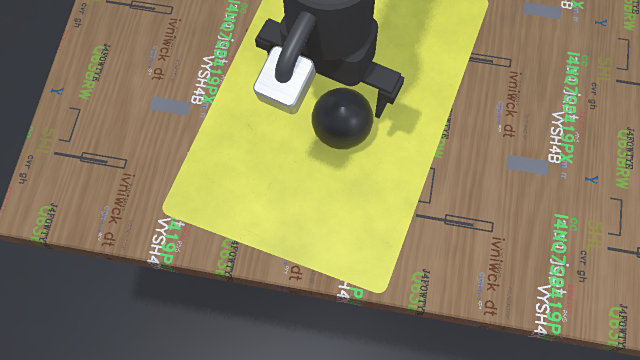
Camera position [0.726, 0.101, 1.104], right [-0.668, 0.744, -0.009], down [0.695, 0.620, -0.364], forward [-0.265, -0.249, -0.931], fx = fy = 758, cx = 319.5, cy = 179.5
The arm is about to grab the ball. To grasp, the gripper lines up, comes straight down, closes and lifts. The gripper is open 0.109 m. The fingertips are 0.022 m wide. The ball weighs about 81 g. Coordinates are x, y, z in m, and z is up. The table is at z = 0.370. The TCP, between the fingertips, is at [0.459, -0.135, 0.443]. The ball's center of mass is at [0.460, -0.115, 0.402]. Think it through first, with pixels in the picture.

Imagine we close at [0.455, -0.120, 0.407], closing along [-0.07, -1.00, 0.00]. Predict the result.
Open fingertips: [305, 77] and [380, 145]
Their height above the table: 0.037 m
Way in: clear.
The fingers overlap it by 0.027 m from their tips.
Width at the pads: 0.061 m
Once gripped, the pads press on it about 10° from head-on.
Weight: about 81 g
Center of mass: [342, 118], 0.005 m horizontally from the middle of where it's gripped
The pads can hold that.
Answer: It's held firmly, and lifts cleanly.
